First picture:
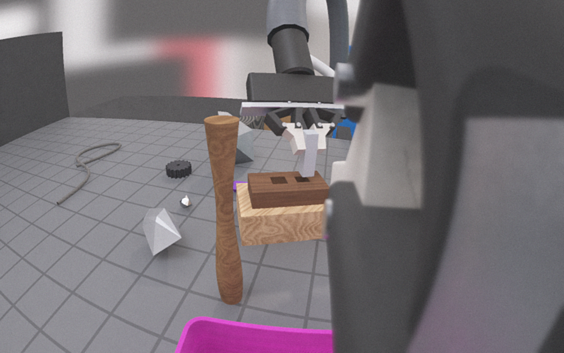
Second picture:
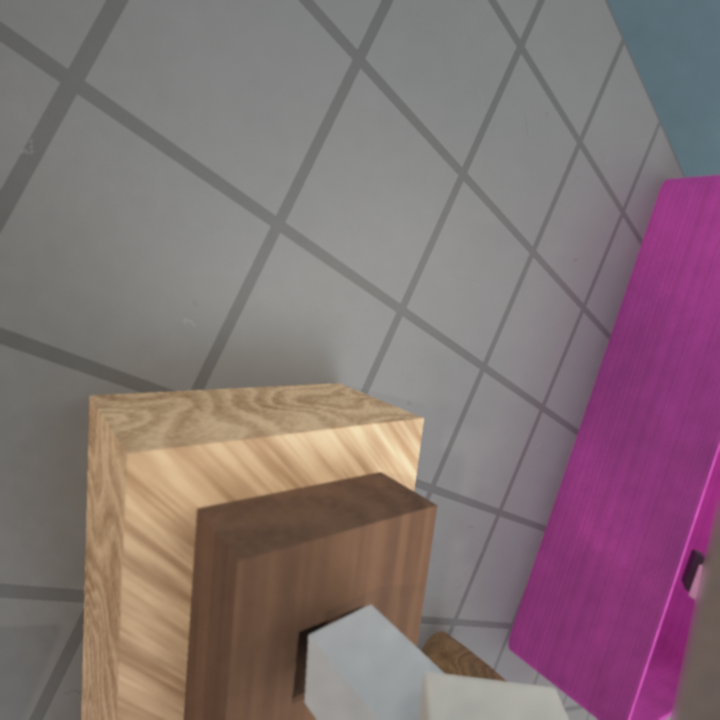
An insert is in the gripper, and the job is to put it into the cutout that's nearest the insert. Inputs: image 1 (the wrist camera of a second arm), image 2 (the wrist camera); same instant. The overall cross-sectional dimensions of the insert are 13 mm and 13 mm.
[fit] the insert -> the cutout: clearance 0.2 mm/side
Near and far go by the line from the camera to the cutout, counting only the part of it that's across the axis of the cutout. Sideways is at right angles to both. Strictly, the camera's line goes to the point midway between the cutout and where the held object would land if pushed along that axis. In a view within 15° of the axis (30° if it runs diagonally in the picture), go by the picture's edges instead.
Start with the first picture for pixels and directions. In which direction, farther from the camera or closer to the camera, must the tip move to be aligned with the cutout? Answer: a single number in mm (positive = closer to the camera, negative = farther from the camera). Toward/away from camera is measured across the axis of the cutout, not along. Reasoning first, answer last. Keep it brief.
The first picture: tip at (306, 174), cutout at (301, 179)
The second picture: tip at (336, 649), cutout at (329, 653)
Let g be the gap along the axis, d the offset away from the first picture's camera, and s the offset to the right in the first picture
s ≈ 4.0 mm
In the first picture it looks 5.4 mm out along the axis: 0.89 g + 0.45 d = 5.4
In the second picture it looks 0.5 mm out along the axis: 0.8 g - 0.49 d - 0.34 s = 0.5
Solving: g = 4.4 mm, d = 3.3 mm
Answer: 3.3
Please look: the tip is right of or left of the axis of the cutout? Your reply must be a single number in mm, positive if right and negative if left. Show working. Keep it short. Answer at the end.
Tip at (306, 174), cutout at (301, 179)
Gap along the axis ≈ 4.4 mm
Pushed straight in, it lands at (305, 178)
Its miss has a component of 3.7 px right
Scale that way ≈ 0.92 px/mm
Offset = 3.7 / 0.92 = 4.0 mm
Answer: 4.0
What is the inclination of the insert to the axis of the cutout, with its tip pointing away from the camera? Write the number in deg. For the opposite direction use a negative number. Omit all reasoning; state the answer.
1
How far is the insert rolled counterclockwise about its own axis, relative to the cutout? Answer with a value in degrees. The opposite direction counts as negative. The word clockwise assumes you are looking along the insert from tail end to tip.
3
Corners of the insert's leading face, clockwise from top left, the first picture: (299, 172), (309, 171), (313, 176), (302, 177)
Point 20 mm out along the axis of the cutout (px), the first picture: (303, 162)
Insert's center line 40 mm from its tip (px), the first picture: (309, 139)
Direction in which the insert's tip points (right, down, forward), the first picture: [-0.05, 0.89, 0.46]
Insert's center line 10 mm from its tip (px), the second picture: (373, 691)
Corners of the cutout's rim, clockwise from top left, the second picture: (300, 633), (361, 608), (354, 670), (293, 701)
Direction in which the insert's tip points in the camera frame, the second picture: [-0.61, -0.20, 0.77]
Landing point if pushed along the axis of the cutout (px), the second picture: (322, 632)
